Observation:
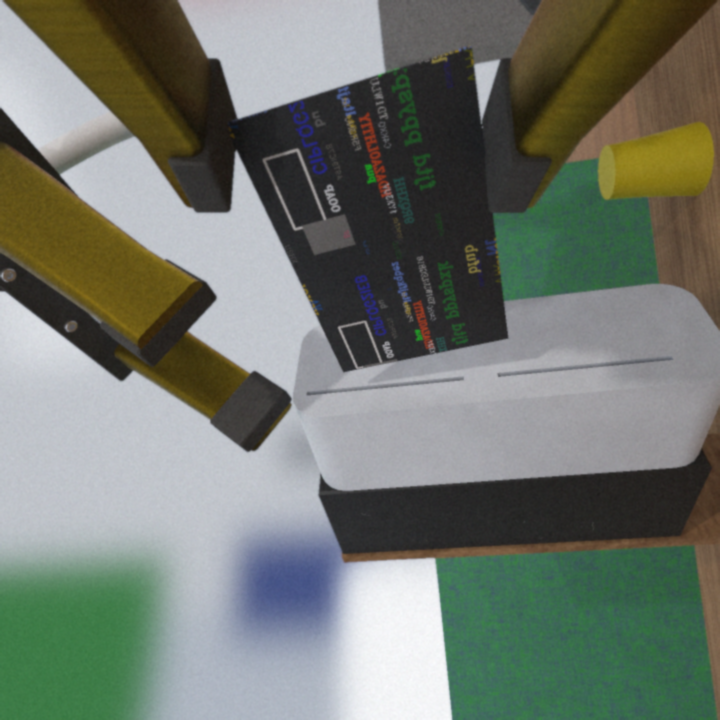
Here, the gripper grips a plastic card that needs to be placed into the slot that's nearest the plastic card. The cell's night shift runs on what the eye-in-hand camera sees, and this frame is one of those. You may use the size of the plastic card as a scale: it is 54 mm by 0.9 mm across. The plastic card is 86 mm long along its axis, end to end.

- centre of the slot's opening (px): (383, 386)
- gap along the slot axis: 14 mm

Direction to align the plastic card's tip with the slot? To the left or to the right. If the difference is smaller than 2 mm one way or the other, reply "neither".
left

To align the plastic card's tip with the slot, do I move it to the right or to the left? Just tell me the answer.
left
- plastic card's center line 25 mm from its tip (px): (406, 299)

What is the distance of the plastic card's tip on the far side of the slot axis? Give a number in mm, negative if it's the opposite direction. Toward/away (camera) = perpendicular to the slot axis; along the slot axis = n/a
-3
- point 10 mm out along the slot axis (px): (379, 365)

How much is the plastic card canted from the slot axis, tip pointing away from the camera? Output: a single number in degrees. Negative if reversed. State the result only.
4

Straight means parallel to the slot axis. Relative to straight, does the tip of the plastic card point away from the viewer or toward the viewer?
away

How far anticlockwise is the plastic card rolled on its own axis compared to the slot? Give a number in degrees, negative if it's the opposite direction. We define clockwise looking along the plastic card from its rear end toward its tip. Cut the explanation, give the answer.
2
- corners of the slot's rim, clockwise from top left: (308, 391), (462, 376), (463, 380), (307, 395)
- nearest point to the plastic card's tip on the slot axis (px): (377, 356)
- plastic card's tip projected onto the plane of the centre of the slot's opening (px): (427, 385)
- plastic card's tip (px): (423, 355)
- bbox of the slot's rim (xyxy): [307, 376, 463, 395]
